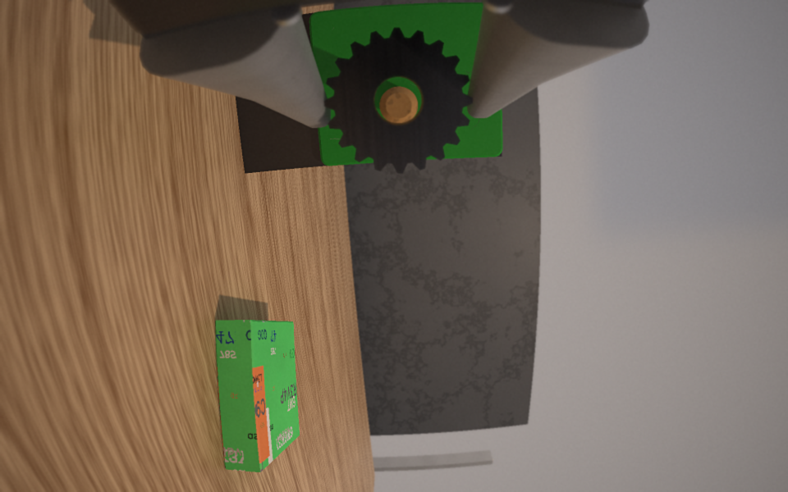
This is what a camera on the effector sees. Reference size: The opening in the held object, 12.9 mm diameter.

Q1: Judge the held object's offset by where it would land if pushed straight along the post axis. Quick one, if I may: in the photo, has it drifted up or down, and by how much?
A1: Up, 2.0 mm
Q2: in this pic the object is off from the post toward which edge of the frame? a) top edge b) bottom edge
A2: a
